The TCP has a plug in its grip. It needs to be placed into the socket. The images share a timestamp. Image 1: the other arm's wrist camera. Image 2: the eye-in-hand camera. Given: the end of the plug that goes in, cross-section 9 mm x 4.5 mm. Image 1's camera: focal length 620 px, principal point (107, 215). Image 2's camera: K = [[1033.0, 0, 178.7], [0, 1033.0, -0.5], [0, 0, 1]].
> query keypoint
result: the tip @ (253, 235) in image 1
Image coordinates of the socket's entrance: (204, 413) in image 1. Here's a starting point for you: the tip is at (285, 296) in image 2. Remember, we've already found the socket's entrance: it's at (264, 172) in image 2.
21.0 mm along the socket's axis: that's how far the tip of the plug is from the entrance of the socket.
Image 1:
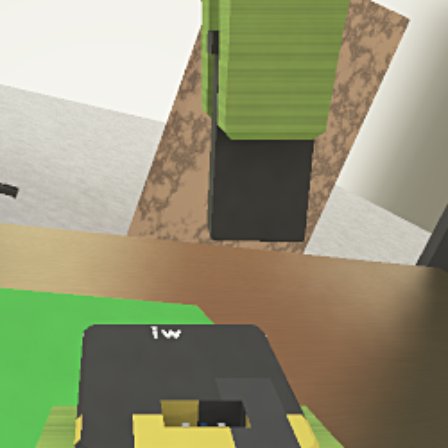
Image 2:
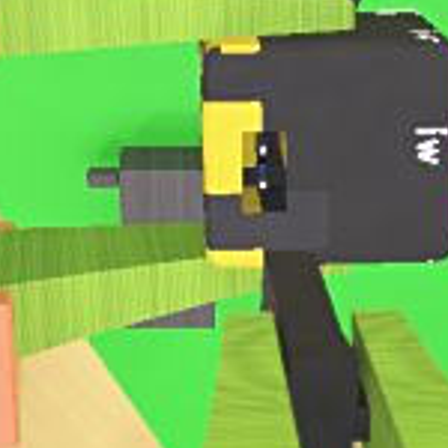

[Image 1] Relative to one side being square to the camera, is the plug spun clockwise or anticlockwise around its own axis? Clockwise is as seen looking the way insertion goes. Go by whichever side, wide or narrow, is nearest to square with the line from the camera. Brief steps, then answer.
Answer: Across its tip, its midline runs from (208, 234) to (299, 235)
Square to the camera, that would run from (208, 231) to (300, 238)
So it's rolled about 10° anticlockwise
Answer: Anticlockwise

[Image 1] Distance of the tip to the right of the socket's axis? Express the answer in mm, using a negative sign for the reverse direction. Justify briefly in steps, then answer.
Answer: Tip at (253, 235), socket at (204, 413)
Gap along the axis ≈ 21.0 mm
Pushed straight in, it lands at (239, 412)
Its miss has a component of 35.3 px to the right
Scale that way ≈ 9.22 px/mm
Offset = 35.3 / 9.22 = 3.8 mm
Answer: 3.8

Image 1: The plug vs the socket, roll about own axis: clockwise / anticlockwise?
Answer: Clockwise

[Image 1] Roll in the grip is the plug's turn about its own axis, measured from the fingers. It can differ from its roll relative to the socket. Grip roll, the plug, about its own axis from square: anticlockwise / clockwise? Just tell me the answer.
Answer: Clockwise

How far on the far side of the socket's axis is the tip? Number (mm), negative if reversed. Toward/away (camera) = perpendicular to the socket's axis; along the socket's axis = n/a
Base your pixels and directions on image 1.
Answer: 1.0

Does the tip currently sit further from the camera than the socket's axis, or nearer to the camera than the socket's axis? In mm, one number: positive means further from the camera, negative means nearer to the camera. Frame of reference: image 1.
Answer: 1.0

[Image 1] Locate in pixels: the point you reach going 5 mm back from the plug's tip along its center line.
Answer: (257, 186)

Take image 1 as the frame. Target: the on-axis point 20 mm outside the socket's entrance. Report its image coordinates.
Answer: (214, 244)

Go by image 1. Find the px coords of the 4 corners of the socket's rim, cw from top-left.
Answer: (160, 400), (241, 400), (251, 427), (164, 427)

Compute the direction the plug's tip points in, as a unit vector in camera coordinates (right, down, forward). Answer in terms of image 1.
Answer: [0.00, 0.96, 0.29]

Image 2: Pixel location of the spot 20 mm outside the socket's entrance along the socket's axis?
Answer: (282, 250)

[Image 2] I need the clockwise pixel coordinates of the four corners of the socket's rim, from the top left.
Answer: (241, 131), (285, 130), (286, 211), (242, 213)

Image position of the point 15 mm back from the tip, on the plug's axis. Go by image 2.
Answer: (310, 390)

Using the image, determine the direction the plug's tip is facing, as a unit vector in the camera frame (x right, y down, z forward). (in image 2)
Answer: [-0.03, -0.19, 0.98]

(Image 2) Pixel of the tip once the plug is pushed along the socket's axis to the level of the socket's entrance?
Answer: (266, 206)
